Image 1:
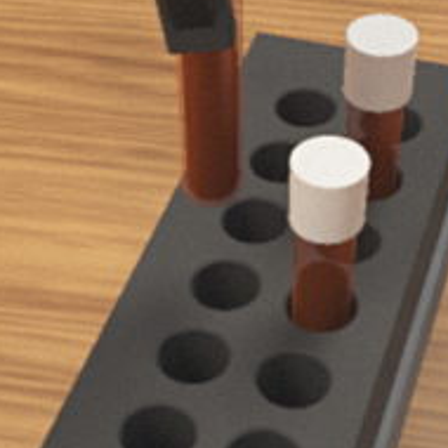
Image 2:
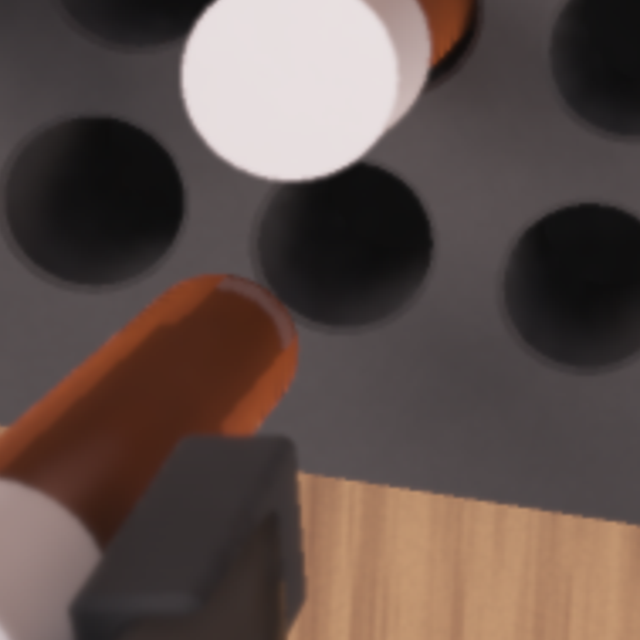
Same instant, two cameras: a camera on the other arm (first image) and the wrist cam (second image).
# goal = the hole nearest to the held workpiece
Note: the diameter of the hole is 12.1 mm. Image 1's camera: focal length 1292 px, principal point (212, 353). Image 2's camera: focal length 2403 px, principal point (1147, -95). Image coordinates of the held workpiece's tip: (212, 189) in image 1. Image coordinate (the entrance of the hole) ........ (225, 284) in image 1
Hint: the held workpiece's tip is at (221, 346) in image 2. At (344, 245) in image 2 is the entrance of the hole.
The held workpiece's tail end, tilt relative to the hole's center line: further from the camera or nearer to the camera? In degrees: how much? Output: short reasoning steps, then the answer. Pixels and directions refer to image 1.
If it were straight, the held workpiece would be seen about 49° from end-on
It's seen about 49° from end-on
Its tail end leans 49 - 49 = 0°
=> 0 degrees
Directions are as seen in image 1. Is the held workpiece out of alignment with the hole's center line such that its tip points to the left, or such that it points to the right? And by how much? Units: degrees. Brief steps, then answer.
Tip at (212, 189)
20 mm back along its center line: (210, 92)
If it were straight, that would be at (209, 91)
The difference has a component of 0.7 px to the right
At about 6.43 px/mm, that's 0.7 / 6.43 = 0.1 mm
Its tail end leans asin(0.1 / 20) = 0° that way
=> 0 degrees
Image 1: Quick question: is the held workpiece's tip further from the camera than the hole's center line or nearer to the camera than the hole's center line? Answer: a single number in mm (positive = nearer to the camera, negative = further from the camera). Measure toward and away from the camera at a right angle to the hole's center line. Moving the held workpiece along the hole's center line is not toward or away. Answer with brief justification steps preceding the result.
Image 1: tip at (212, 189), hole at (225, 284)
Image 2: tip at (221, 346), hole at (344, 245)
Let g be the gap along the axis, d the offset away from image 1's camera, and s the offset to the right in image 1
s ≈ -1.8 mm
In image 1 it looks 15.9 mm out along the axis: 0.7 g + 0.71 d = 15.9
In image 2 it looks -1.5 mm across the axis (right is positive): -0.65 d - 0.76 s = -1.5
Solving: g = 18.2 mm, d = 4.4 mm
=> -4.4
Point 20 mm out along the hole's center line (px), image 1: (223, 198)
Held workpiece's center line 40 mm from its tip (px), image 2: (13, 564)
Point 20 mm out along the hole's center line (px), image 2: (281, 315)
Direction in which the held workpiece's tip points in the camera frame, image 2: [-0.14, -0.08, 0.99]
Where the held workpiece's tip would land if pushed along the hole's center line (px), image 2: (284, 279)
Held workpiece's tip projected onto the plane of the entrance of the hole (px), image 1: (214, 266)
